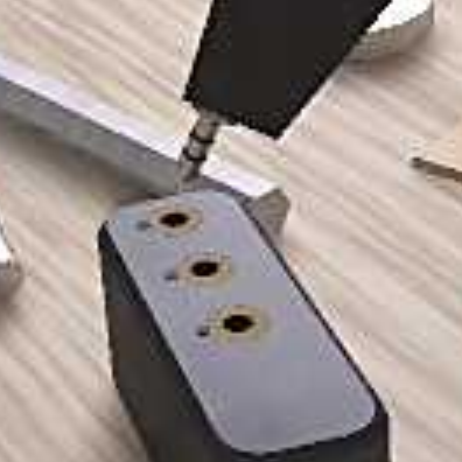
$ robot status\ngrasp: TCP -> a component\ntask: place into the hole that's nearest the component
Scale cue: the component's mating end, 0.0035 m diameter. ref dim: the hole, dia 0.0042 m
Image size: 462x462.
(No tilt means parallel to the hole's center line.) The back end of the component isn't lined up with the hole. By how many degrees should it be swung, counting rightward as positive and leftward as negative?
-23.3°
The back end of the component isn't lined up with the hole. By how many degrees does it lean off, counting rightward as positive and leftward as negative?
+23.3°
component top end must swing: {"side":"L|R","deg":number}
{"side":"L","deg":23.3}
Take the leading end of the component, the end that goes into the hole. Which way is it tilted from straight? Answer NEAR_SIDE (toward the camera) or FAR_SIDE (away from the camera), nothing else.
FAR_SIDE
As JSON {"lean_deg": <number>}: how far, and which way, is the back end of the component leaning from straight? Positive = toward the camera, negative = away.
{"lean_deg": 12.1}
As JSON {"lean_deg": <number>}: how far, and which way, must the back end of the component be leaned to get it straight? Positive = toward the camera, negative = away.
{"lean_deg": -12.1}
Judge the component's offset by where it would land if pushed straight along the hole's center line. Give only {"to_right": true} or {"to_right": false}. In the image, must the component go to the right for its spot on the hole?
{"to_right": true}
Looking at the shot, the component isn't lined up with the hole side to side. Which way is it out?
Left
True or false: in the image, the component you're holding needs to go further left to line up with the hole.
False
